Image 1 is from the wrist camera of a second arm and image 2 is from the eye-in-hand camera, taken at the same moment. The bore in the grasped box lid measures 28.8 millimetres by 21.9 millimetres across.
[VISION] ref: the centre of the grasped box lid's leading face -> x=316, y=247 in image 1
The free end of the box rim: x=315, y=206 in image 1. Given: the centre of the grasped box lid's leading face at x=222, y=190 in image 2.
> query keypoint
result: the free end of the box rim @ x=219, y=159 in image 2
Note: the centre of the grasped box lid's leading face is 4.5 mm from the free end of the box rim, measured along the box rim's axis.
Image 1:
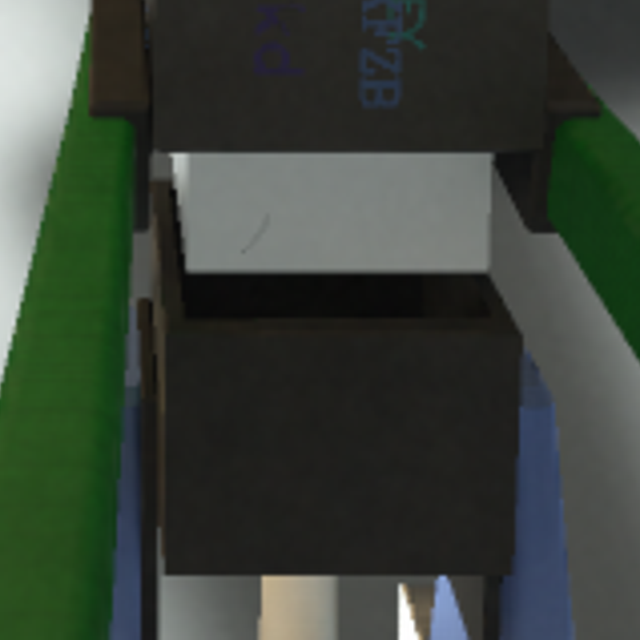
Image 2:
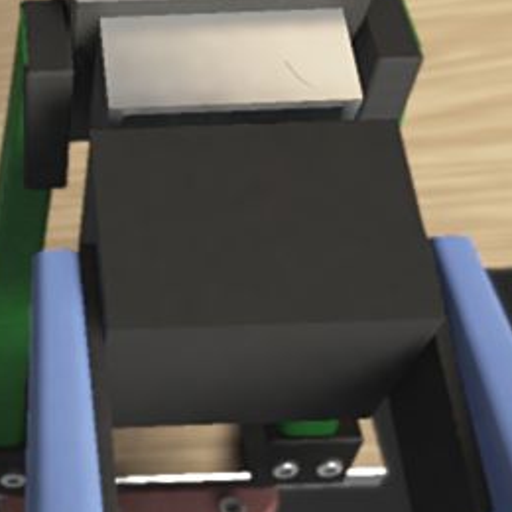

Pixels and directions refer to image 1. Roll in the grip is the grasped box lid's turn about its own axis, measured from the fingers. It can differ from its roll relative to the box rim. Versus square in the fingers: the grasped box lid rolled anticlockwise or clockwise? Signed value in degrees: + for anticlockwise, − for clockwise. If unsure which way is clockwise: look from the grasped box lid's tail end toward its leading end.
0
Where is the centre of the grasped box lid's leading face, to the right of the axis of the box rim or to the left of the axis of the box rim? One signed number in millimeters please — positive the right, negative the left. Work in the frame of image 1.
+0.2
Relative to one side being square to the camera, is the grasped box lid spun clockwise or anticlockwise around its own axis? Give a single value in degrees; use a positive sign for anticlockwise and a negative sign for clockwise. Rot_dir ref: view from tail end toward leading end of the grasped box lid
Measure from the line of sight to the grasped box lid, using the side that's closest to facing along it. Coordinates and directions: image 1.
-12
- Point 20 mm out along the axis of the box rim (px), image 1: x=311, y=388
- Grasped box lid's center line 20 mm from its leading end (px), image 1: x=312, y=427
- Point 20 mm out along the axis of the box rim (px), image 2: x=242, y=308
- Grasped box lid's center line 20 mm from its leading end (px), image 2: x=245, y=344
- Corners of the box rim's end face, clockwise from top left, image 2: x=109, y=108, x=362, y=98, x=315, y=204, x=95, y=212
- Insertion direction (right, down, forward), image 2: [-0.03, -0.90, 0.44]
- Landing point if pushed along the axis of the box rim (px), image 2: x=217, y=159
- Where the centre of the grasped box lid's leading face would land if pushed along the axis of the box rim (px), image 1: x=317, y=205
